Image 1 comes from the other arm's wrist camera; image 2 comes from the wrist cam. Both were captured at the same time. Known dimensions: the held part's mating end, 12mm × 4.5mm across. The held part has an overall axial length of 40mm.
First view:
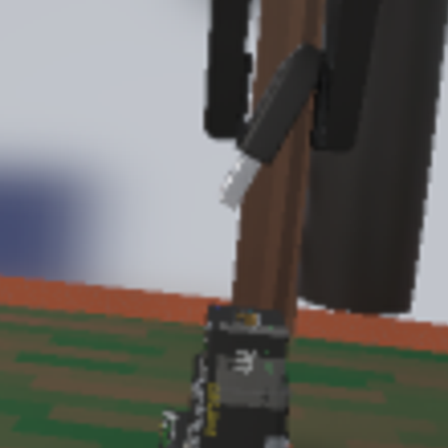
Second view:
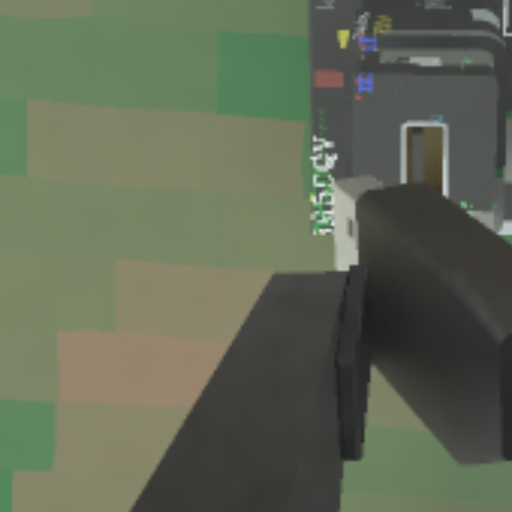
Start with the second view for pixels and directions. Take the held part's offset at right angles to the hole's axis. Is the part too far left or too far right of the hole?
left
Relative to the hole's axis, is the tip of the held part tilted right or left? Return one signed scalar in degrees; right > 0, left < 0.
-23
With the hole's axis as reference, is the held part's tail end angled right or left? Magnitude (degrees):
right, 23°
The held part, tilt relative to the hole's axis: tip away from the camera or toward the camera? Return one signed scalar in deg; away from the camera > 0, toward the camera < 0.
+4
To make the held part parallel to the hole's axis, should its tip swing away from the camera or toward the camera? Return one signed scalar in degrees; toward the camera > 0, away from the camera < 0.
+4
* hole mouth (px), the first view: (246, 319)
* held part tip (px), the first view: (225, 202)
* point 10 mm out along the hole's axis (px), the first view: (250, 276)
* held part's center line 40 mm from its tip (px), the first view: (311, 49)
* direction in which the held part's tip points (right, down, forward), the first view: [-0.48, 0.85, 0.22]
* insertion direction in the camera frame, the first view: [-0.09, 0.96, 0.28]
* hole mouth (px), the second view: (424, 172)
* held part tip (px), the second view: (353, 230)
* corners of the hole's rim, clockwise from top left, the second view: (405, 125), (443, 126), (442, 218), (405, 217)
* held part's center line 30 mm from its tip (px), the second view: (473, 342)
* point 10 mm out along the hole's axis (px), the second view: (423, 200)
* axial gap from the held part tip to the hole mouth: 25.9 mm
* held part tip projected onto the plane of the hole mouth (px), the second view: (366, 153)
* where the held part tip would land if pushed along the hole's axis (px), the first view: (214, 313)
